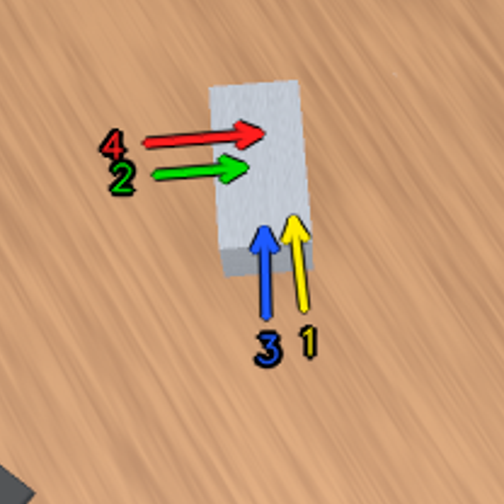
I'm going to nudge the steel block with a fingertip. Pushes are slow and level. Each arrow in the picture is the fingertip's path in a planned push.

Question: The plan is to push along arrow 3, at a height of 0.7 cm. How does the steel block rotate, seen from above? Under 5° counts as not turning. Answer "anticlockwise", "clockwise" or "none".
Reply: none
